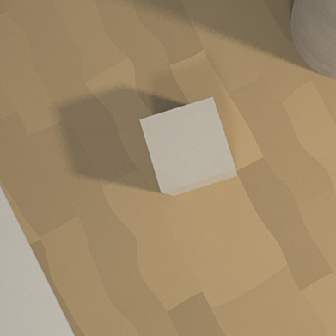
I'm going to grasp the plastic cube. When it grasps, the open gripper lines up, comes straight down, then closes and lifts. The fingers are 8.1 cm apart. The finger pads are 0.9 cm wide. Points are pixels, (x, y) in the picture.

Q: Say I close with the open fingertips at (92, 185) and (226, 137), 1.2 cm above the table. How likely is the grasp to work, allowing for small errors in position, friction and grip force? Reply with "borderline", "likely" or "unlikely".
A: borderline
